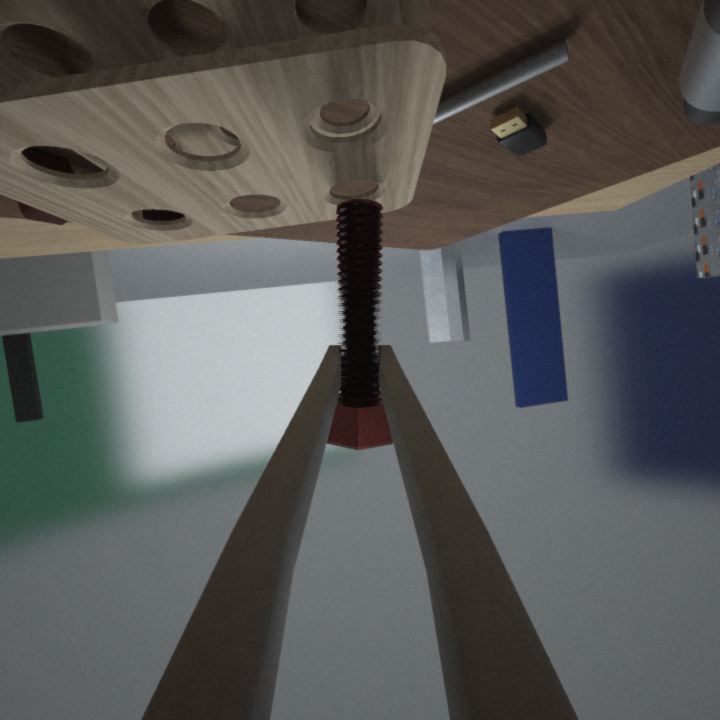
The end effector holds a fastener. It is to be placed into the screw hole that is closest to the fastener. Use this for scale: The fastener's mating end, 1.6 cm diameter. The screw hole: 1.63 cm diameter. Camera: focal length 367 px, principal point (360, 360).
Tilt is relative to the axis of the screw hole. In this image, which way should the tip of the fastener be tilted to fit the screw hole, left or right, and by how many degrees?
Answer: Left, 7 degrees
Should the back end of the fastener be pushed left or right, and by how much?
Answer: Right, 7°
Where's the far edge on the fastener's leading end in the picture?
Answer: (360, 213)
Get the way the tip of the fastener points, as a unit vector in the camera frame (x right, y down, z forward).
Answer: [0.00, -1.00, -0.09]
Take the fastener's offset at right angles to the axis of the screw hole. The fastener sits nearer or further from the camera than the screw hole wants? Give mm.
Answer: Further, 1.5 mm.
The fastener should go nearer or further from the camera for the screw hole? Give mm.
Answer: Nearer, 1.5 mm.
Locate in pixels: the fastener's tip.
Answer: (359, 206)
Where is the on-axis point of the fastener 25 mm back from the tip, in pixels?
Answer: (359, 283)
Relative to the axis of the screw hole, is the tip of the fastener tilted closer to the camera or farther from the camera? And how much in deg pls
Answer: 2 degrees closer
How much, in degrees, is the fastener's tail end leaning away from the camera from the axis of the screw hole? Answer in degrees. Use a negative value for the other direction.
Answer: 2
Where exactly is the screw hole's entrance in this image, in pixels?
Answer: (354, 193)
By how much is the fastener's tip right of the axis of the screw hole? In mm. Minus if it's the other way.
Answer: 1.1
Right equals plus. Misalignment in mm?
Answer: 1.1 mm
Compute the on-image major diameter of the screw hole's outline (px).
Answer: 50
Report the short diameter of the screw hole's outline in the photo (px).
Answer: 20
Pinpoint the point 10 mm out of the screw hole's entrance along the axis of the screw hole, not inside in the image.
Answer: (358, 224)
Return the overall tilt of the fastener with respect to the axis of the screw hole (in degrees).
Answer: 7
